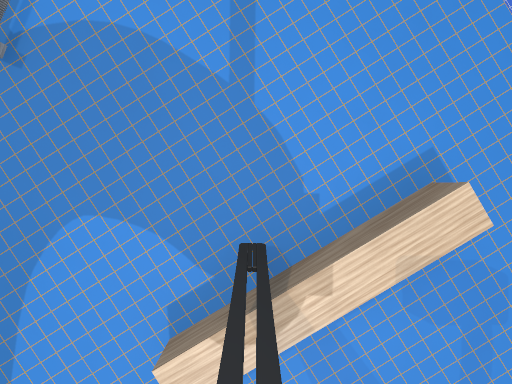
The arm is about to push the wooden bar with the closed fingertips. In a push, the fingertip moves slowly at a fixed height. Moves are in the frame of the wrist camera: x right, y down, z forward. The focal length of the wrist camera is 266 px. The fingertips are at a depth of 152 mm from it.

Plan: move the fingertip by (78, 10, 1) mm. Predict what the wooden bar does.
It slides, and turns clockwise by about 10° (seen from above).

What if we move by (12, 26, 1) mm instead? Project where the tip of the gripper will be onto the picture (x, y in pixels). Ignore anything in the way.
(273, 289)
